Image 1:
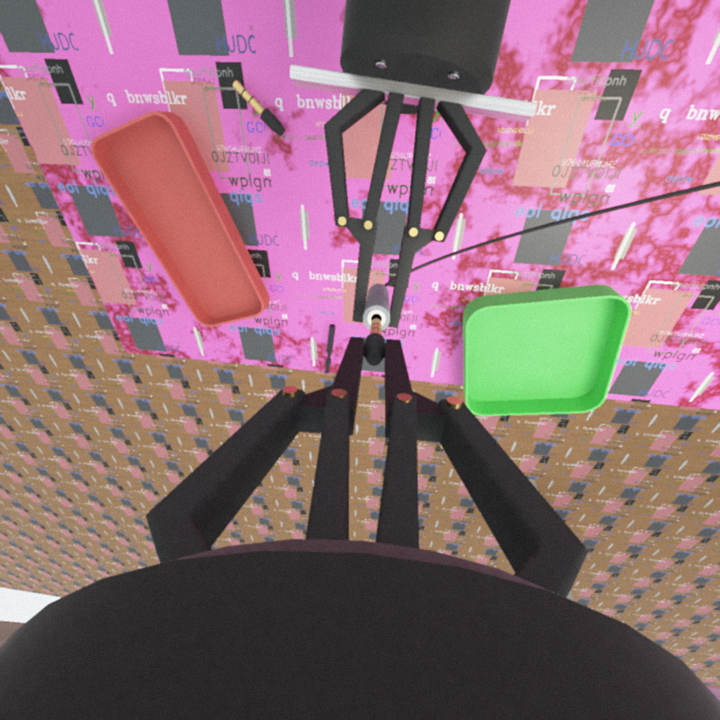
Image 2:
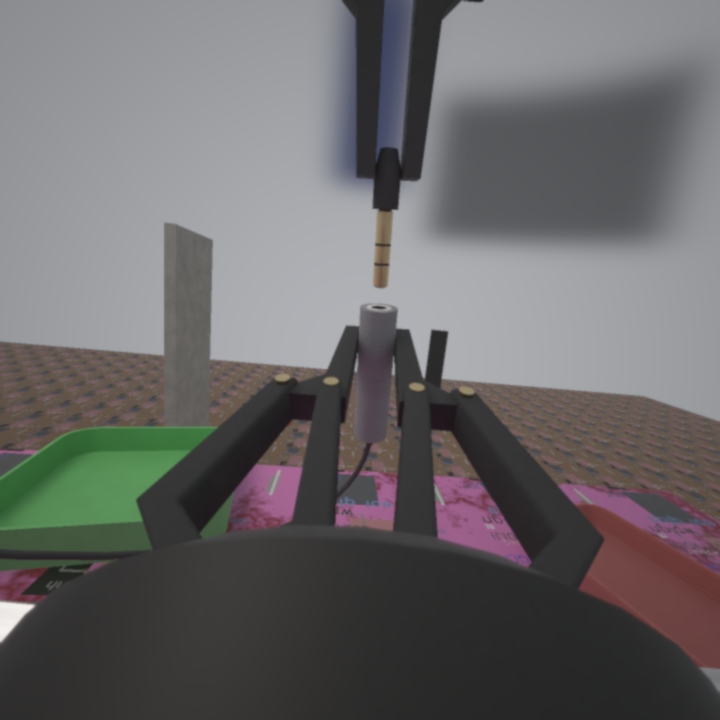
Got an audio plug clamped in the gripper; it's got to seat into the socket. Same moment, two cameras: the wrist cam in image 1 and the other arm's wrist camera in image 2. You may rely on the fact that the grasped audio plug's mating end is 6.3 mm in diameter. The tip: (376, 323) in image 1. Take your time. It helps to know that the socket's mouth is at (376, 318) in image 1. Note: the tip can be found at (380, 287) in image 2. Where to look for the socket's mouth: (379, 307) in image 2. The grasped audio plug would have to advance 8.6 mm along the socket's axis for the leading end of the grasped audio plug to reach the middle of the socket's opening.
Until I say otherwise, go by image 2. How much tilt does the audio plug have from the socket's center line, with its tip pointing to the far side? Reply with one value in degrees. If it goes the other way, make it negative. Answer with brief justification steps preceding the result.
If it were straight, the audio plug would be seen about 80° from end-on
It's seen about 80° from end-on
Its rear end leans 80 - 80 = 0°
Answer: 0
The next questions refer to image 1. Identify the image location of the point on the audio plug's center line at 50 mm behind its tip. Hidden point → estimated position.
(374, 358)
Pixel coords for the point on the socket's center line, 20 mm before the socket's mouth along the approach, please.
(375, 329)
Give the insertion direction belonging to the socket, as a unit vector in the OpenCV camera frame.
[0.06, -0.40, 0.91]
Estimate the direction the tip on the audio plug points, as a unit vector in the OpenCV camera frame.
[0.05, -0.41, 0.91]
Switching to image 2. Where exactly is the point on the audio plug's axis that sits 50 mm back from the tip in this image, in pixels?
(389, 149)
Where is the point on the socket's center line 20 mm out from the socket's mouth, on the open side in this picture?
(382, 259)
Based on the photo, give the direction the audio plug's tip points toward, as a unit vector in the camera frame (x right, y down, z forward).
[-0.05, 0.93, 0.37]
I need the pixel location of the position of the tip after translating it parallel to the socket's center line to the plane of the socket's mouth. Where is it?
(378, 307)
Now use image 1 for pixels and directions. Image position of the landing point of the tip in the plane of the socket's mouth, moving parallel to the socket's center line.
(376, 318)
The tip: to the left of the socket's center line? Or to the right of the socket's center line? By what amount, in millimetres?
Right, 0.1 mm
